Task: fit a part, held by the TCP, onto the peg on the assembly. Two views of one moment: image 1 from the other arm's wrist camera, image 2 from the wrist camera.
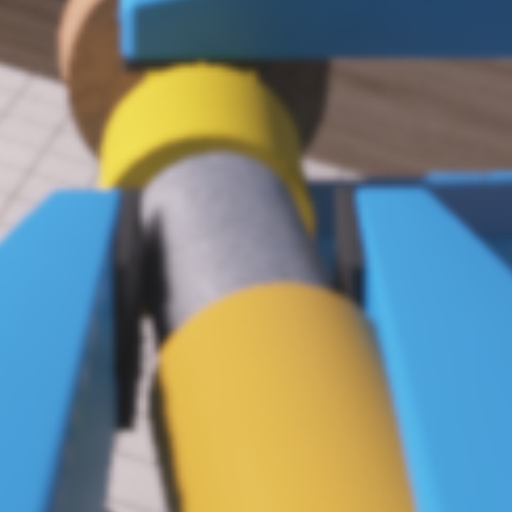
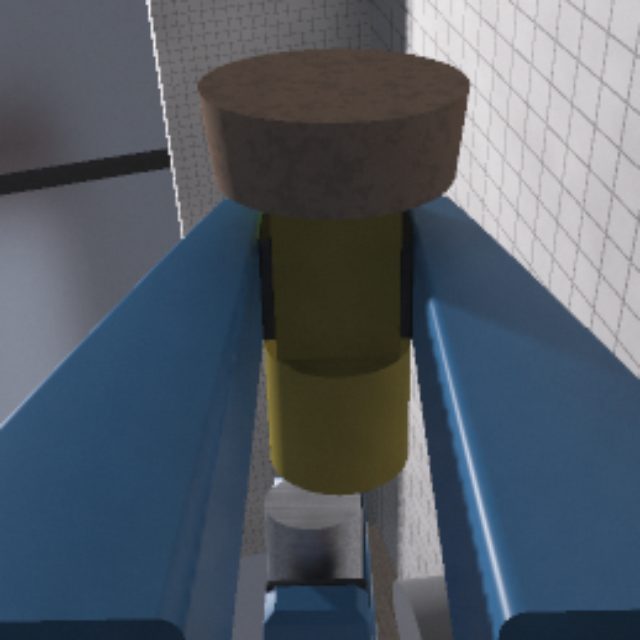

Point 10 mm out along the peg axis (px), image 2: (311, 453)
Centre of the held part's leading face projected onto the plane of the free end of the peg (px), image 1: (218, 275)
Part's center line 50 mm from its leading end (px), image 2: (335, 197)
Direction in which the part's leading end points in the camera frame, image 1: [0.04, 0.40, -0.92]
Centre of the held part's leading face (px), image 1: (205, 236)
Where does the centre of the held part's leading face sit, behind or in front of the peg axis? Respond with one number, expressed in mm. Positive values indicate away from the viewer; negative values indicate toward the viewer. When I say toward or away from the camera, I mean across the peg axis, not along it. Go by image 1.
5
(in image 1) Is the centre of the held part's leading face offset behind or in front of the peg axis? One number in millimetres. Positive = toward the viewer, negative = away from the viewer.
-5
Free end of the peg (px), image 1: (215, 232)
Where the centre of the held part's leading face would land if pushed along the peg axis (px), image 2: (340, 500)
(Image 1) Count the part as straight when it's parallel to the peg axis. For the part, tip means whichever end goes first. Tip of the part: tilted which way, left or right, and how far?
6.2° to the left
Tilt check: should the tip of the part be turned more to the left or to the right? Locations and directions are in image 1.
right
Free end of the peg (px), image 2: (312, 500)
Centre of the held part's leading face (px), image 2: (339, 451)
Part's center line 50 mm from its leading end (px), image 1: (198, 94)
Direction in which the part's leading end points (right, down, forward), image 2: [0.01, 0.90, 0.43]
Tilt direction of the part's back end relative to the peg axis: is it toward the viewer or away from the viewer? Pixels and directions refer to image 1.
Away
